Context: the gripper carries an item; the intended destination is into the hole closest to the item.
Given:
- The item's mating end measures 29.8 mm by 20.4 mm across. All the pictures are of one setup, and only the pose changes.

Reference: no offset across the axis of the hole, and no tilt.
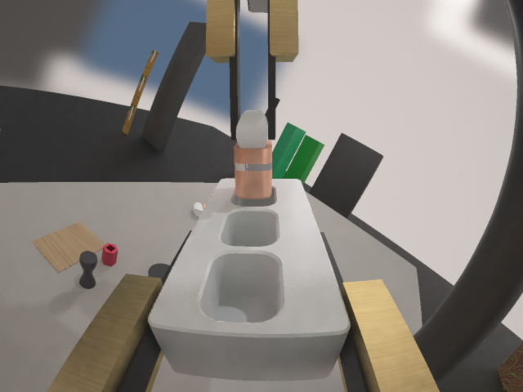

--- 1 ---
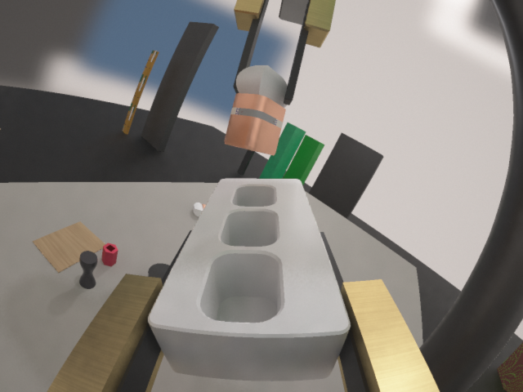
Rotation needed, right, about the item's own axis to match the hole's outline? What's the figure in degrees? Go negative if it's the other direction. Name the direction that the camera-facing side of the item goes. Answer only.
32
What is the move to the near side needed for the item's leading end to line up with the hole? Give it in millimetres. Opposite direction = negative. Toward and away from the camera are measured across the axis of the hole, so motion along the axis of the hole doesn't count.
-4
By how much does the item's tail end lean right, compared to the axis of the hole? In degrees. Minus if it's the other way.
14
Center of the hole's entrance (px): [254, 194]
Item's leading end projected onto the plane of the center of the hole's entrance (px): [251, 196]
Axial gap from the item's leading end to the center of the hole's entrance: 28 mm

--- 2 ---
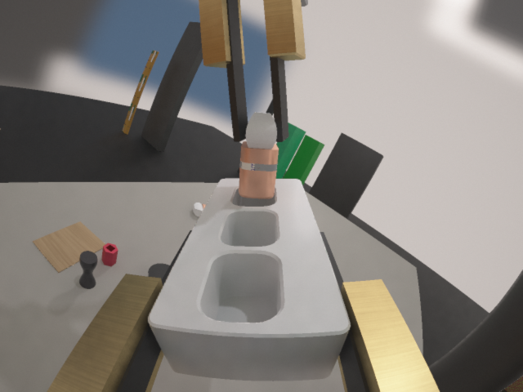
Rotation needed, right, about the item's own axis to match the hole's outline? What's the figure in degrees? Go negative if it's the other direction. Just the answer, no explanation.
-3
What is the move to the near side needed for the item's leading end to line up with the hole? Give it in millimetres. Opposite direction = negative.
2
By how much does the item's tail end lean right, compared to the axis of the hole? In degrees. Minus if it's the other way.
5
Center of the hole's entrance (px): [254, 194]
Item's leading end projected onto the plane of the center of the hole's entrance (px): [256, 192]
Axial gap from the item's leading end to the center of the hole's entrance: 2 mm

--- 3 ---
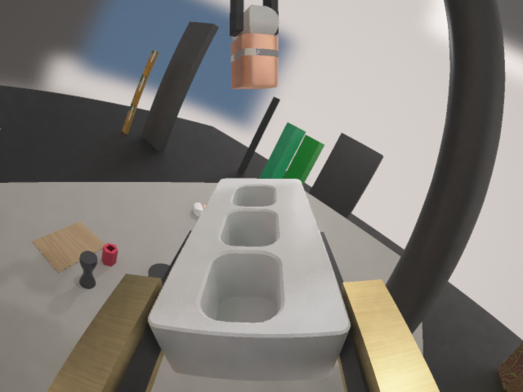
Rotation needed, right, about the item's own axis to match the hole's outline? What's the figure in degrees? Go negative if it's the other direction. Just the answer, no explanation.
-23
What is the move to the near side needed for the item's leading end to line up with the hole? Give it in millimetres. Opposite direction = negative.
3
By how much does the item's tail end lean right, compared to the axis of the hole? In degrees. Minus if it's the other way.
0
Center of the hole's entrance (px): [254, 194]
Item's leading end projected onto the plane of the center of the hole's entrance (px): [254, 192]
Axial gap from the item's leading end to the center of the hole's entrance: 62 mm

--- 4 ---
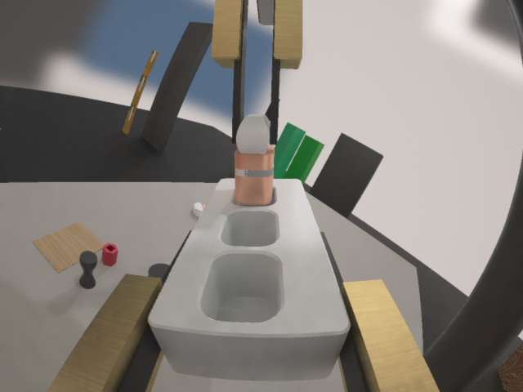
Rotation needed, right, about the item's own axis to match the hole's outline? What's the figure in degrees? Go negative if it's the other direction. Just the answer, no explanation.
3
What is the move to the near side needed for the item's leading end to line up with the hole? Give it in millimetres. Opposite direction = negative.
-3
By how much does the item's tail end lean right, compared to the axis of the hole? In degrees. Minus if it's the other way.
1
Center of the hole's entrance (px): [254, 194]
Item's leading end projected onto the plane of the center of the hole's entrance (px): [254, 195]
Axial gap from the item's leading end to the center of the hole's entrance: 0 mm

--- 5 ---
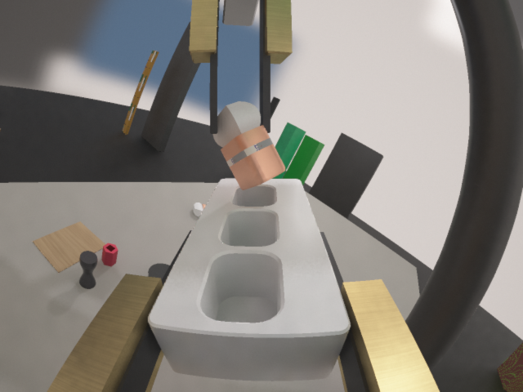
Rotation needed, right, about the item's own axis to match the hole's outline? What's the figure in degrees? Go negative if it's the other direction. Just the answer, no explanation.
-37
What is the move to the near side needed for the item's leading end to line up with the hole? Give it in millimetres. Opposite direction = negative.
-3
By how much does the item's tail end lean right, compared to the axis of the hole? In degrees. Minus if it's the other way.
-27
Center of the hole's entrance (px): [254, 194]
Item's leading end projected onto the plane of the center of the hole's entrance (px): [263, 196]
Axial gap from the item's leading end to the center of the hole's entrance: 10 mm

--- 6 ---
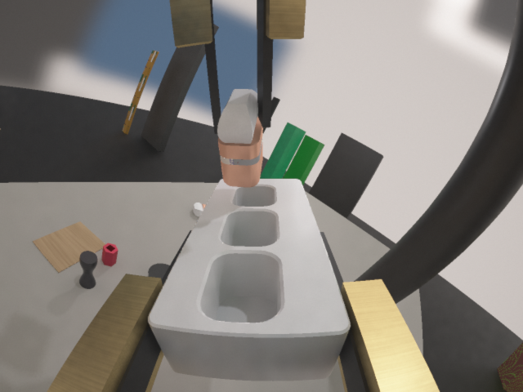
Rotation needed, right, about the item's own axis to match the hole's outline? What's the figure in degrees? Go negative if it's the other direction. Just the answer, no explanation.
4
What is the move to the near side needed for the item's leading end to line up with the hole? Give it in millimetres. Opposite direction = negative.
1
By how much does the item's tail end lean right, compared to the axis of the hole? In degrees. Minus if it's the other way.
-1
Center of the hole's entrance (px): [254, 194]
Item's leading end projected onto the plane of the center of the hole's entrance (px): [244, 194]
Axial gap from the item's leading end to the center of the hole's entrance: 15 mm

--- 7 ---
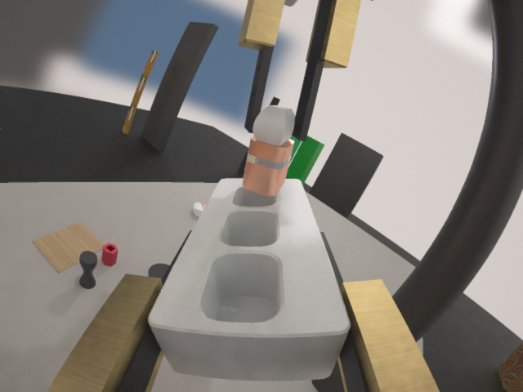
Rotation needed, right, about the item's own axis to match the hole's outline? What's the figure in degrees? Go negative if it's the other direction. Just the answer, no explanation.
16
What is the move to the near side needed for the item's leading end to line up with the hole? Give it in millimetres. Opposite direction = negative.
0
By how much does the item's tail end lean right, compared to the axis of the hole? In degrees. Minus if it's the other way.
11
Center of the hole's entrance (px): [254, 194]
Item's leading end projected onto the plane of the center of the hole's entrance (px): [264, 194]
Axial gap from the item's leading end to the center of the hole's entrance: 6 mm
